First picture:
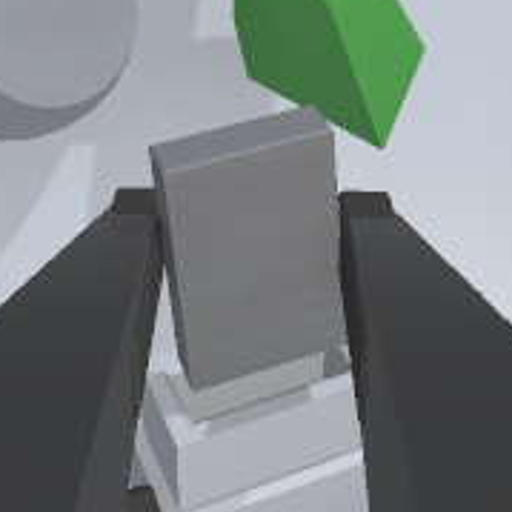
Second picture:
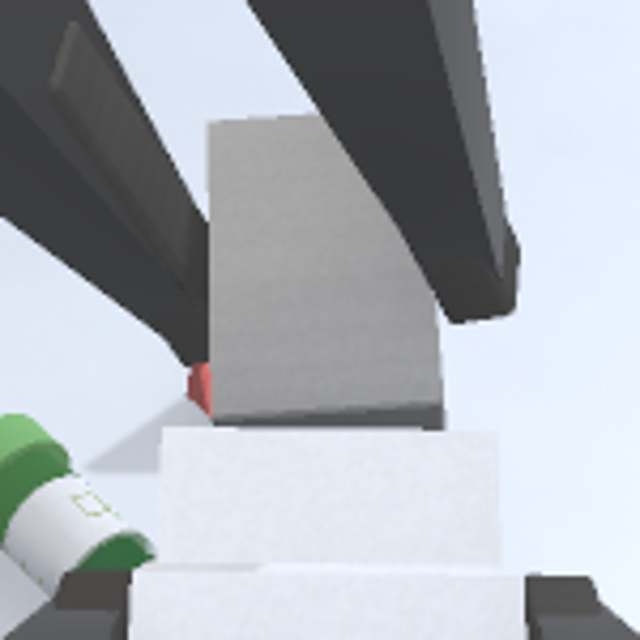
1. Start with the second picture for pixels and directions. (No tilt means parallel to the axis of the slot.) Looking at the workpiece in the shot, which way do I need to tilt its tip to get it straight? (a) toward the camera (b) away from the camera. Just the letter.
b

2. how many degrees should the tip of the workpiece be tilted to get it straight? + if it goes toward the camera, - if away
-6.9°

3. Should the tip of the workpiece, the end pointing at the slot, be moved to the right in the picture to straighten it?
No

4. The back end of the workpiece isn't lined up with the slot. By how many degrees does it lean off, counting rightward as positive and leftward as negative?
-3.1°
